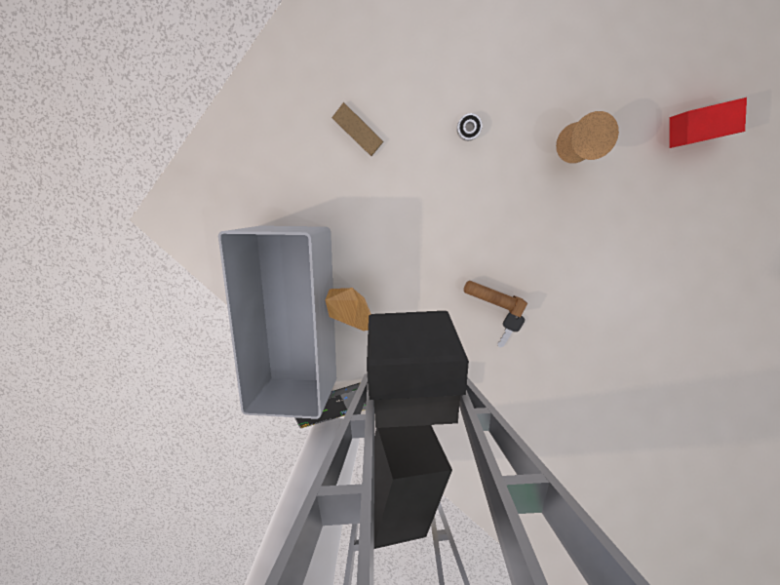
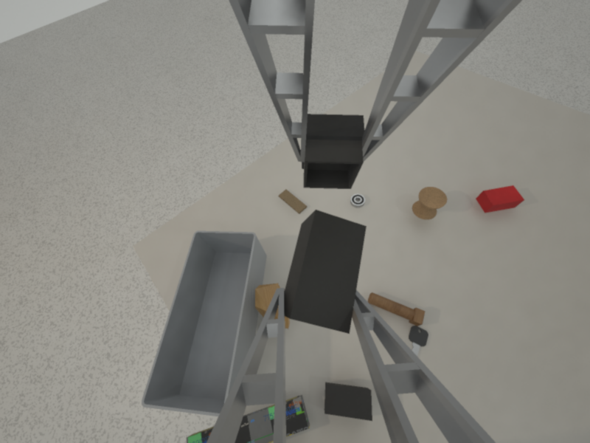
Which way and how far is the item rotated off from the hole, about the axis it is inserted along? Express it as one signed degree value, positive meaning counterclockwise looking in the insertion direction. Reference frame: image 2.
-14°
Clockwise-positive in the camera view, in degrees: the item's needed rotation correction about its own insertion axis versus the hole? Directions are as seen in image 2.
-14°
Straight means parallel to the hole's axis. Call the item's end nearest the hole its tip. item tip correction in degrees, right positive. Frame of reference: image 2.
-12
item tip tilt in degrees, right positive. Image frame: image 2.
12
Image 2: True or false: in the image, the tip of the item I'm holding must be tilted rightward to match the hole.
False
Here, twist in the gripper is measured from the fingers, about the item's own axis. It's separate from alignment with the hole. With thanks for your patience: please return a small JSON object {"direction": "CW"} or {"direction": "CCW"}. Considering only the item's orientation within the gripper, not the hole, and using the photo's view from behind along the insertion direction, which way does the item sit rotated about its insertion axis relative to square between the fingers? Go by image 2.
{"direction": "CW"}
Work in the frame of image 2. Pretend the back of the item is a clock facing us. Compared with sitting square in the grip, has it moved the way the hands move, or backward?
It has moved the way the hands move, 14°.
